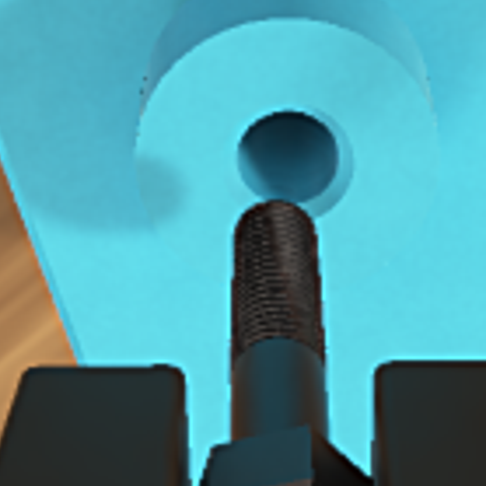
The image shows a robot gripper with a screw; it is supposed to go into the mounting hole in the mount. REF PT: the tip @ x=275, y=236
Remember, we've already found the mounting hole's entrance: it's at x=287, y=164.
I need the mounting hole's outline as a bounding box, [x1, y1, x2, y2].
[236, 117, 339, 211]
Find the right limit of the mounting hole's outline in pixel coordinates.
x=339, y=163
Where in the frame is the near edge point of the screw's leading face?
x=274, y=198
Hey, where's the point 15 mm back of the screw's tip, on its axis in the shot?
x=277, y=351
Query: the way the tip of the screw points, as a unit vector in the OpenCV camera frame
[-0.03, -0.57, 0.82]
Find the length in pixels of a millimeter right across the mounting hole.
14.1
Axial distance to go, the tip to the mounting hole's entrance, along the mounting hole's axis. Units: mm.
6.8 mm
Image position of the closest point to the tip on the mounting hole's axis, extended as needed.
x=289, y=208
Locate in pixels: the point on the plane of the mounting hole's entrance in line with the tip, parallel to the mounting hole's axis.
x=274, y=192
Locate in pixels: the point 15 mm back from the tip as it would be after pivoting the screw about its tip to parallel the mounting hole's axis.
x=276, y=350
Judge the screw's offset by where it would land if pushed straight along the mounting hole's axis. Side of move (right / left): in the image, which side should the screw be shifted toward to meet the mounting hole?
Right
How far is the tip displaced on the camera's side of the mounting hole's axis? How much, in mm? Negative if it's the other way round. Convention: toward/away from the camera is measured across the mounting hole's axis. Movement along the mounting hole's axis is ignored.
-2.1
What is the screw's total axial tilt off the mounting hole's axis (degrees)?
0
